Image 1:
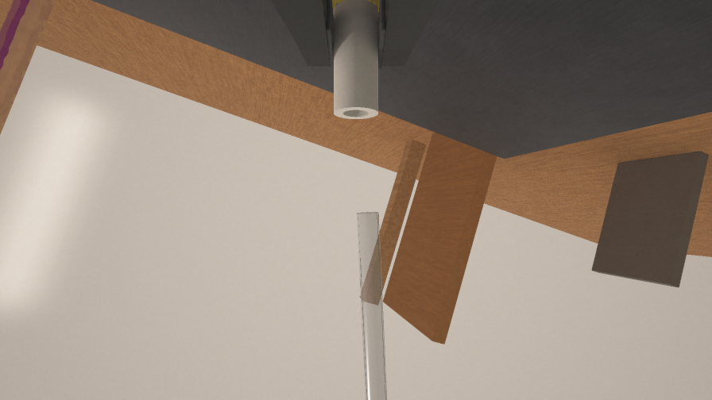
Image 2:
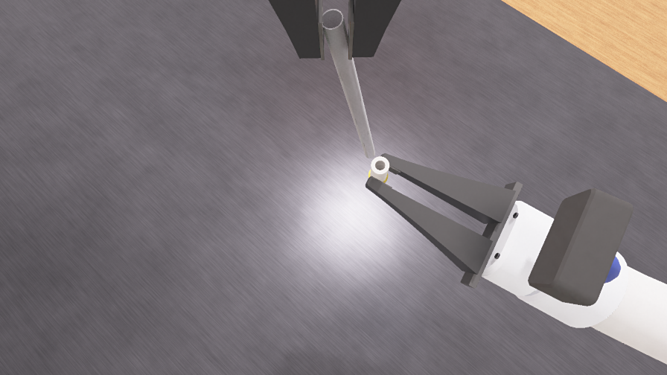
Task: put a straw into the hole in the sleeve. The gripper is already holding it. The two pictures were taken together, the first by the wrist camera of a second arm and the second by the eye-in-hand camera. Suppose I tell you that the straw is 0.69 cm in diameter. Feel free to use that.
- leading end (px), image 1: [367, 212]
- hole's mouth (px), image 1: [356, 113]
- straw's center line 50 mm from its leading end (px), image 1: [374, 369]
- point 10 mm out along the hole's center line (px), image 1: [356, 147]
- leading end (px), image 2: [370, 153]
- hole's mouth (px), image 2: [380, 165]
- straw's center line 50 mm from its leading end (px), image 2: [362, 125]
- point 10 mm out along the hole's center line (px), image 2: [380, 161]
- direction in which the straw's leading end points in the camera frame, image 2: [0.18, 0.20, 0.96]
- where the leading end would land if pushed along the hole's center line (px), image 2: [369, 165]
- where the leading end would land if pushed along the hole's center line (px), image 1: [367, 119]
